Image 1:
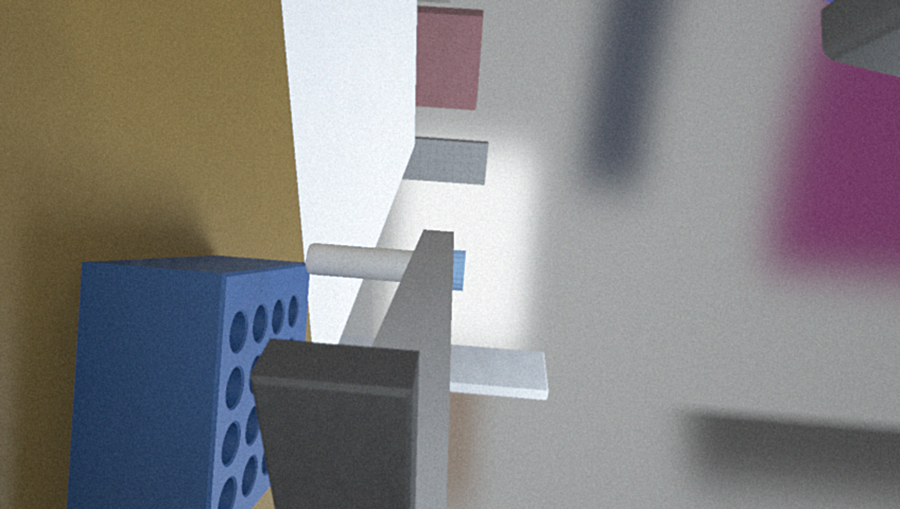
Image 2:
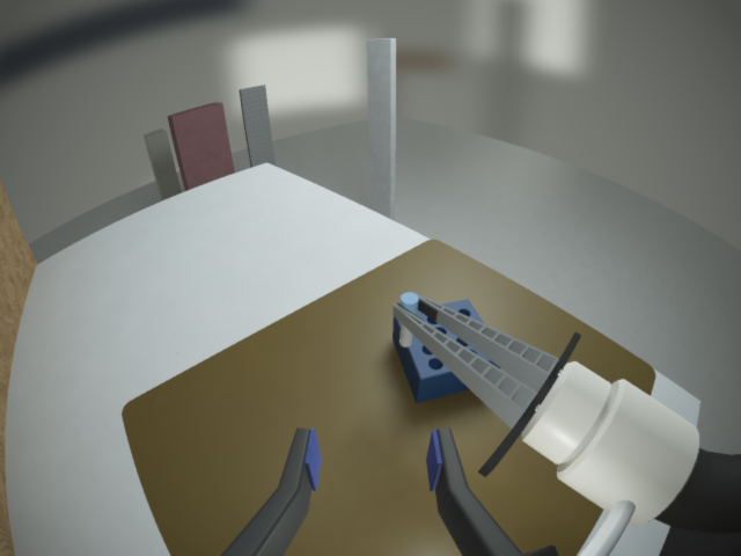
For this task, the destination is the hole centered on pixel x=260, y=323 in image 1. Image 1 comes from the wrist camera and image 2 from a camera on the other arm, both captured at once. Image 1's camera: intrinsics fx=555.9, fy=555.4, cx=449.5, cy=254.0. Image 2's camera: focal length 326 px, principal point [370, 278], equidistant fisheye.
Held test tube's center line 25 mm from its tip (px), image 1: [384, 264]
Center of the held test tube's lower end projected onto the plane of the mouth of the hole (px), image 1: [266, 255]
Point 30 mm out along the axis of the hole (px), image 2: [433, 326]
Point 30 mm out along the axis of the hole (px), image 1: [349, 330]
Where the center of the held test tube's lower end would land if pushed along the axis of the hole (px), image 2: [404, 353]
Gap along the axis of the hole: 14.8 mm
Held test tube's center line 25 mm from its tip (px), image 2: [407, 322]
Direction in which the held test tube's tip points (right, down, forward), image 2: [0.02, 0.78, 0.62]
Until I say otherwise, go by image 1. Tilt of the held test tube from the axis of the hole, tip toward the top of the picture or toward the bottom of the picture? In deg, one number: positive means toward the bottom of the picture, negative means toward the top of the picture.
0
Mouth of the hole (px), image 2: [429, 349]
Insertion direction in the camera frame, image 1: [-1.00, -0.08, 0.04]
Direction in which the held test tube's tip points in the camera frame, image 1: [-1.00, -0.08, 0.04]
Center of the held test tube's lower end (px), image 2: [405, 342]
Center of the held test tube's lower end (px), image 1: [310, 258]
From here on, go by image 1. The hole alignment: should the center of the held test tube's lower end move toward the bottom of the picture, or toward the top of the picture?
Down
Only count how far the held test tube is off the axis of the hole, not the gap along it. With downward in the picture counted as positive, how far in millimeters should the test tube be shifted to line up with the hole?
+22.9 mm
